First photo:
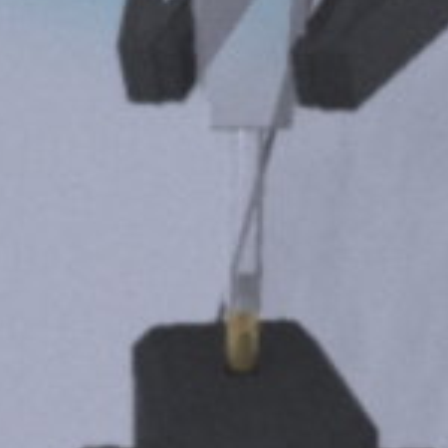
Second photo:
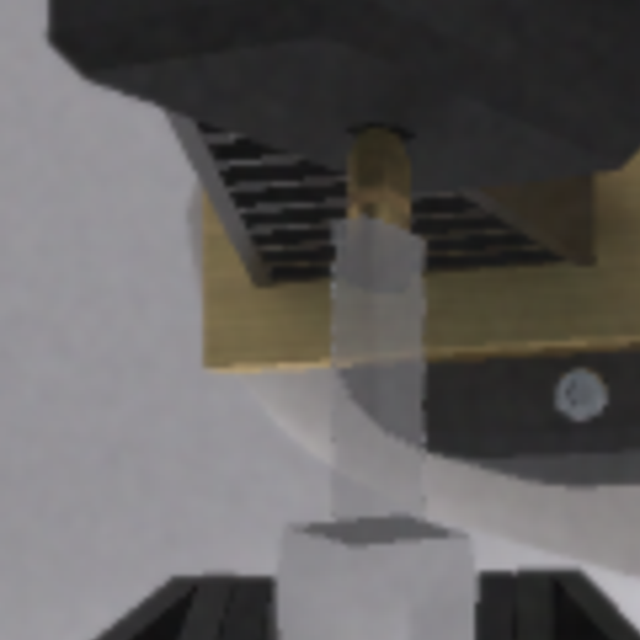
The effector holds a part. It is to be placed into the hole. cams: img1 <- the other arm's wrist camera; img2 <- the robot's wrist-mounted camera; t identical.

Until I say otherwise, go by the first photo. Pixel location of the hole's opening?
(241, 370)
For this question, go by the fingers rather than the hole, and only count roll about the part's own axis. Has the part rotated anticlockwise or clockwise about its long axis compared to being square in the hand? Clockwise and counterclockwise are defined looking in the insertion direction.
anticlockwise
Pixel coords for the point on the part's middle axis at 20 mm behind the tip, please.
(245, 159)
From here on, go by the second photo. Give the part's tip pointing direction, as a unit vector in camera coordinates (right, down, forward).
[-0.01, -0.94, 0.34]
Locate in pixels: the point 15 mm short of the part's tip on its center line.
(378, 390)
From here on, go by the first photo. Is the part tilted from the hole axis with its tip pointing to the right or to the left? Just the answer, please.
left
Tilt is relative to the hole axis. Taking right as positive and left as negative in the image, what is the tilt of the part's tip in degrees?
-2°
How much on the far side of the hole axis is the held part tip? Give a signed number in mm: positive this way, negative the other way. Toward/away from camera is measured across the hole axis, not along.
0
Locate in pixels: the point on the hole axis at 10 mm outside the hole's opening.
(240, 267)
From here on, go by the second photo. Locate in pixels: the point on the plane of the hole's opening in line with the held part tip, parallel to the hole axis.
(379, 132)
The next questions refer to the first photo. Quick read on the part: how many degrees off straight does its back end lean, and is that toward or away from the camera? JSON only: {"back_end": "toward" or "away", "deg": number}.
{"back_end": "away", "deg": 4}
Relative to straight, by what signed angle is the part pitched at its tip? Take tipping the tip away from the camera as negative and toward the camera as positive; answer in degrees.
+4°
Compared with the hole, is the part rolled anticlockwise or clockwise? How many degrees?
Can't tell exactly from this view: probably between 13° clockwise and 18° anticlockwise. I'd look again from closer, or from another side.
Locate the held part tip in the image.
(241, 367)
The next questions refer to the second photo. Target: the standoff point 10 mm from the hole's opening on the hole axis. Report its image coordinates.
(380, 303)
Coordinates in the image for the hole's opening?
(381, 133)
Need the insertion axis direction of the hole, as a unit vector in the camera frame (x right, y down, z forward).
[-0.01, -0.97, 0.26]
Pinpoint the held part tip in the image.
(379, 136)
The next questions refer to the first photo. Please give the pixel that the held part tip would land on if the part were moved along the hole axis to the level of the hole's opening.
(241, 369)
